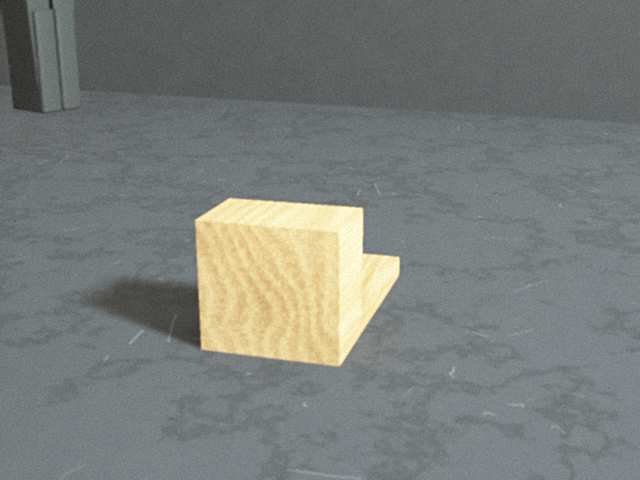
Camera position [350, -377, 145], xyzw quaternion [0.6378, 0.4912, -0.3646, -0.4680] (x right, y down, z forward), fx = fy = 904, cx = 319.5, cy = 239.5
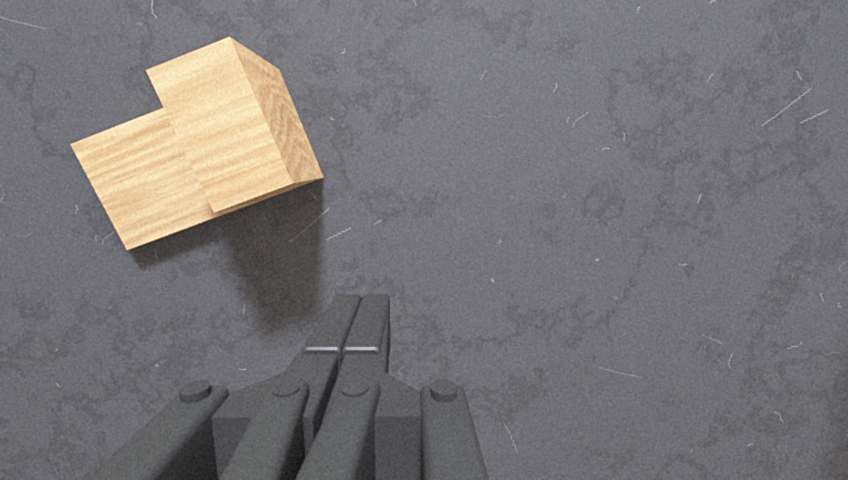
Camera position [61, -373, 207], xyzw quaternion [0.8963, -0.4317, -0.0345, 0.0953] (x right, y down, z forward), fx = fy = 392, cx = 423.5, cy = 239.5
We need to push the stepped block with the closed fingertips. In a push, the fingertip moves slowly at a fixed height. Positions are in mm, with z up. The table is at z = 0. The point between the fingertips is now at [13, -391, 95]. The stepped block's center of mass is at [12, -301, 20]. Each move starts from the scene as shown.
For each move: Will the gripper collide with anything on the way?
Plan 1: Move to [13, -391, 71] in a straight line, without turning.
No
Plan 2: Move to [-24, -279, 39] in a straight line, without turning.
No
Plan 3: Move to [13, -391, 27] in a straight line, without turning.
No
